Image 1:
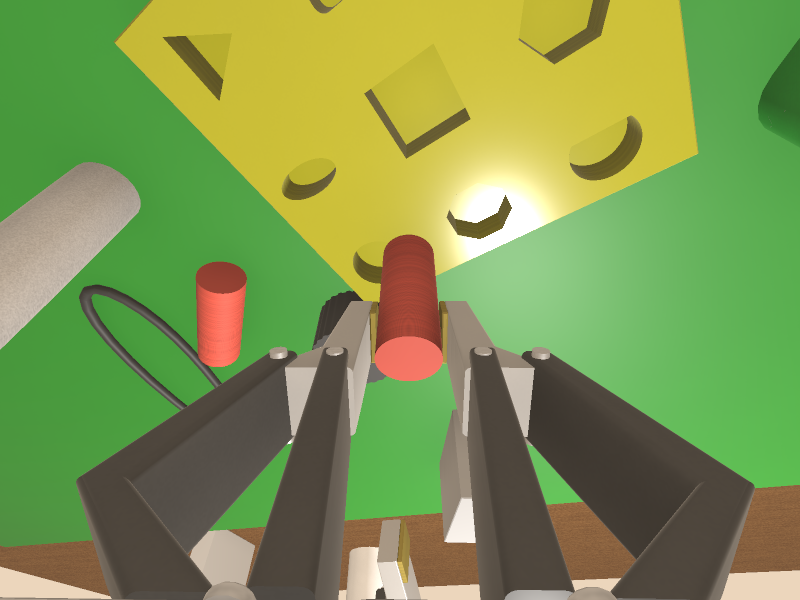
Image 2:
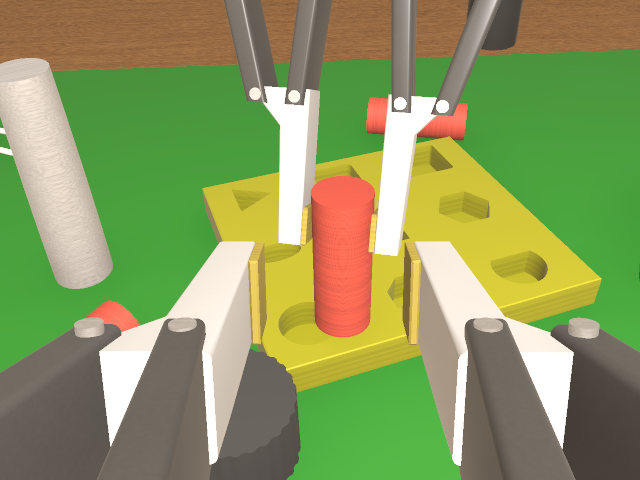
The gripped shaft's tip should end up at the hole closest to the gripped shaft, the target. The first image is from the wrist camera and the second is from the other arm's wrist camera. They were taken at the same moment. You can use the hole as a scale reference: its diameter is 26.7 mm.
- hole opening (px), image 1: (379, 263)
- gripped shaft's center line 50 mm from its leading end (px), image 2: (342, 225)
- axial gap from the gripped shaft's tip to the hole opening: 0.7 mm
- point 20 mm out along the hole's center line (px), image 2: (306, 289)
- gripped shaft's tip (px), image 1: (408, 256)
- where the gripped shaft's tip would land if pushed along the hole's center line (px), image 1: (408, 255)

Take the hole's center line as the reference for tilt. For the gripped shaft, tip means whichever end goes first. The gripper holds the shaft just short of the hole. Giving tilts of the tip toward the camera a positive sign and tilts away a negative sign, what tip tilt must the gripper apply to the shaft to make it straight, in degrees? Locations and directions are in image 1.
+3°

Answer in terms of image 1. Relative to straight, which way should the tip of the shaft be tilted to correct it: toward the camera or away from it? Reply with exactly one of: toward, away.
toward
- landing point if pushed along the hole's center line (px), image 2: (342, 319)

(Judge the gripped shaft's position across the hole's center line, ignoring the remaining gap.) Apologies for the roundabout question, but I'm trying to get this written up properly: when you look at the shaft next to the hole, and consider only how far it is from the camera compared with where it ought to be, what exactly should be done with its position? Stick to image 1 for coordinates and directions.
Move it farther from the camera
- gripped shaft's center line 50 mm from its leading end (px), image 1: (408, 329)
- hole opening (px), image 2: (308, 322)
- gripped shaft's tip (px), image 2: (342, 318)
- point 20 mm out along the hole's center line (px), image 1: (377, 290)

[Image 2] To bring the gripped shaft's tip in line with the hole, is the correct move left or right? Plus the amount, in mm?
left, 15.2 mm

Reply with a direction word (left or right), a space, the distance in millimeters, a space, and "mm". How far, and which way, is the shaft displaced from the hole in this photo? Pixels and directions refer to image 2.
right 15.2 mm
